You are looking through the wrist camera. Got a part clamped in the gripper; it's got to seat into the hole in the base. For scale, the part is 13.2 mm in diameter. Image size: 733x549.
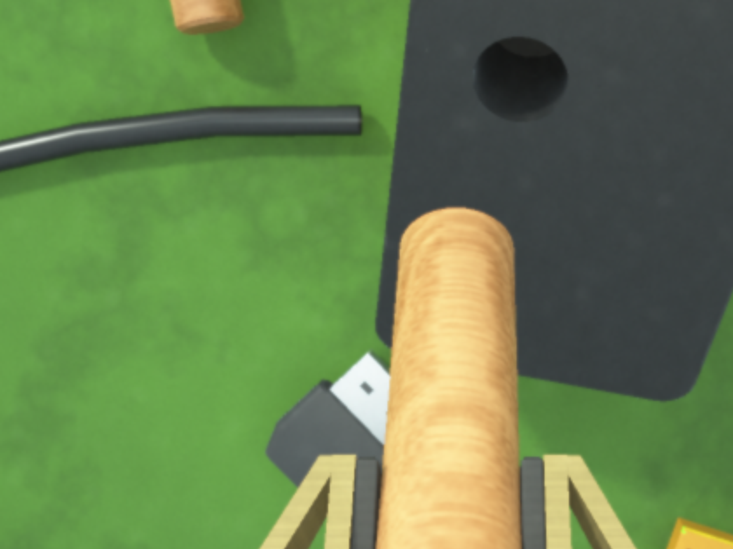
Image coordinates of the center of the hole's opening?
[520, 80]
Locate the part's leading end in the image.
[457, 245]
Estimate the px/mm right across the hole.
6.9
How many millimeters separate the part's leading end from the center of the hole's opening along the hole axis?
39.6 mm
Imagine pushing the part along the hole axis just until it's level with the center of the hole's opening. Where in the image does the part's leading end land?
[493, 77]
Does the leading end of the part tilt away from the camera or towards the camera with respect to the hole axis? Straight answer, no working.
Towards
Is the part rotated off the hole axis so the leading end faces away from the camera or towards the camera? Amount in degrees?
4° towards
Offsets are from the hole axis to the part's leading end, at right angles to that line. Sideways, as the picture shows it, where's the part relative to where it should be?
Too far left
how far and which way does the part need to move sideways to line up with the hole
3.9 mm right
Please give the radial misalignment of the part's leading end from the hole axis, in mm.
3.9
